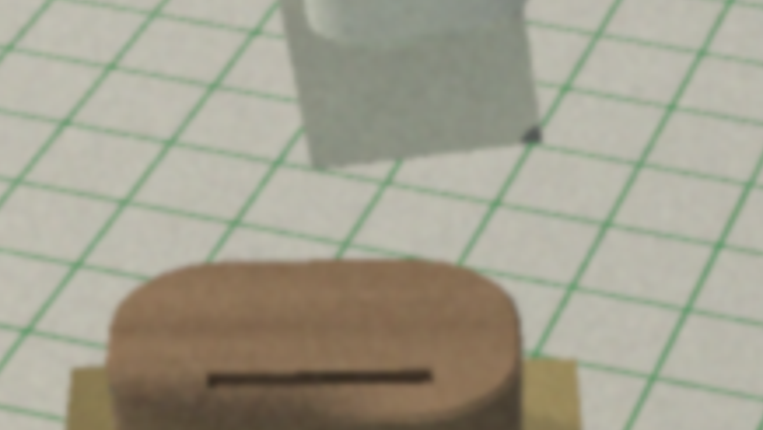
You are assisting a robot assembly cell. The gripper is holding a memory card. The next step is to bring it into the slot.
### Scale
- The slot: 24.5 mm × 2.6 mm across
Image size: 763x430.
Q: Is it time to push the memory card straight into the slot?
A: Not yet. Tilt the memory card's back end 7° to the right and 4° nearer to the camera, pivoting on its leading end. Shift the memory card 12.4 mm to the left. Then push it straight in.
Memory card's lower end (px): [427, 152]
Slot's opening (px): [320, 378]
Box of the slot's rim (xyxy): [205, 369, 433, 387]
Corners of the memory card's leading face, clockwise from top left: [312, 161], [542, 133], [543, 143], [312, 171]
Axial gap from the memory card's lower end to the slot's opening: 27.9 mm
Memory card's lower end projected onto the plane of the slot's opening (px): [433, 373]
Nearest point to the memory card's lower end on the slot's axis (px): [307, 156]
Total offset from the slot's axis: 12.4 mm
